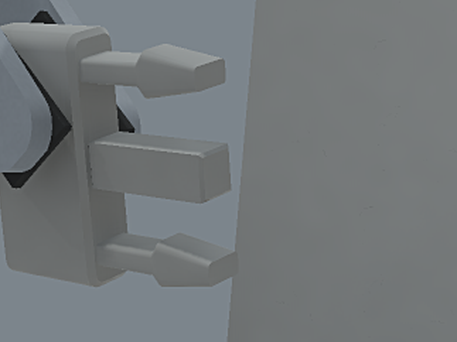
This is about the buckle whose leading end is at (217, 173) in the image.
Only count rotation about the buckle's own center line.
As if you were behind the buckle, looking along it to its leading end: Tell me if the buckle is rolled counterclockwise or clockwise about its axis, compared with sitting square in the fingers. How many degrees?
clockwise, 15°

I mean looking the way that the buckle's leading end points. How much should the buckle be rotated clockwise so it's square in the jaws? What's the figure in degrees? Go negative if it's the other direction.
-15

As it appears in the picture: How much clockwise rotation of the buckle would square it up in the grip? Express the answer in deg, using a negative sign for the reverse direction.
15
